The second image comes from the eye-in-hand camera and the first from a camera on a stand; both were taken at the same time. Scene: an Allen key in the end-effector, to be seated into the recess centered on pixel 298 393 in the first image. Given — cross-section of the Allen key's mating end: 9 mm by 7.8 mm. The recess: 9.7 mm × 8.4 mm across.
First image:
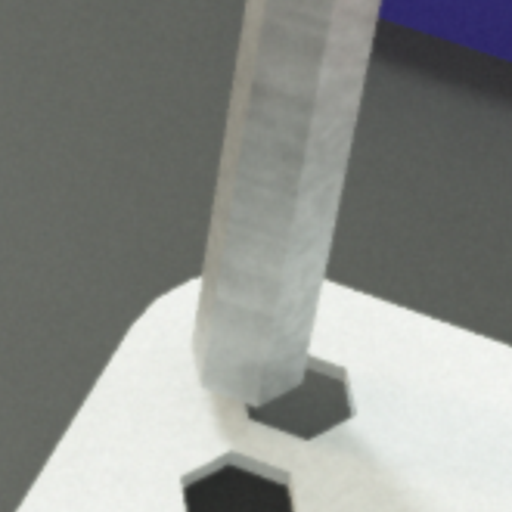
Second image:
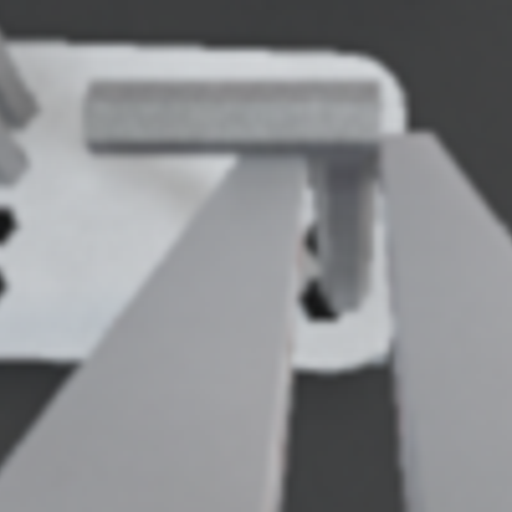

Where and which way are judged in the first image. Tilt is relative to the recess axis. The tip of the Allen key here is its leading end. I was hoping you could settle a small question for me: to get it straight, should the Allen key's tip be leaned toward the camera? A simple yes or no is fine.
No
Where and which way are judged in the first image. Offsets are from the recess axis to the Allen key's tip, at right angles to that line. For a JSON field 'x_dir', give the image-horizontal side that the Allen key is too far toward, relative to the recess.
left
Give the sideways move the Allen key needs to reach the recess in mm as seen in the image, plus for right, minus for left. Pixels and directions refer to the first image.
+4.3 mm
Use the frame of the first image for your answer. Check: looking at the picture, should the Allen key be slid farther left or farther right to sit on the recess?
Farther right
